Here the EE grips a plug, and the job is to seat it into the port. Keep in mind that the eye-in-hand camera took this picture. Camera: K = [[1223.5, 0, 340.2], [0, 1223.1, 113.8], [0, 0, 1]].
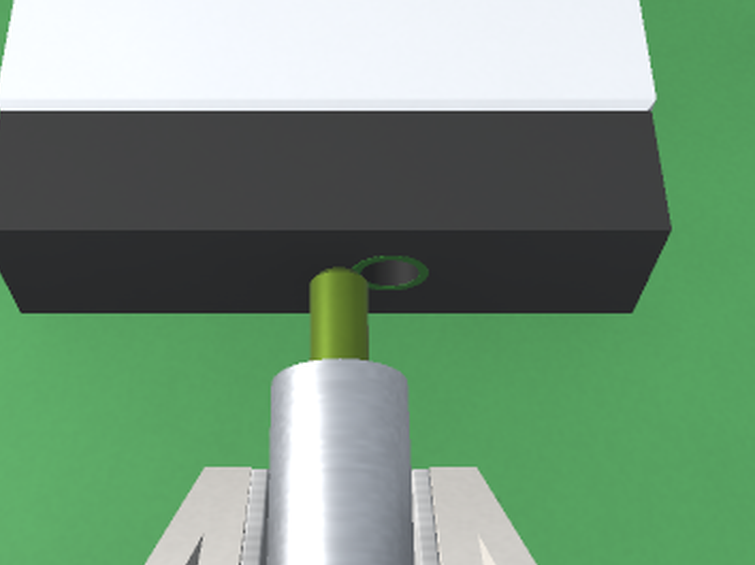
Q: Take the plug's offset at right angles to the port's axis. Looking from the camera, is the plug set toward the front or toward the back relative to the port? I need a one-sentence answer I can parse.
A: It is set toward the front.
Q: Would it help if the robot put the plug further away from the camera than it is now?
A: Yes
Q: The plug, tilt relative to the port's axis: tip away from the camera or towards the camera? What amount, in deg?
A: 0°
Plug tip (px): (338, 276)
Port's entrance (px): (389, 273)
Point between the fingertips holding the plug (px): (340, 498)
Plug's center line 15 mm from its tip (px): (339, 427)
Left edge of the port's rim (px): (360, 273)
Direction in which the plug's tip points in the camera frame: [-0.01, -0.83, 0.56]
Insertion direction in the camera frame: [0.00, -0.83, 0.56]
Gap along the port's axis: 1.4 mm
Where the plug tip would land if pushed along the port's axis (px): (338, 263)
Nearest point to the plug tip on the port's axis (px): (390, 286)
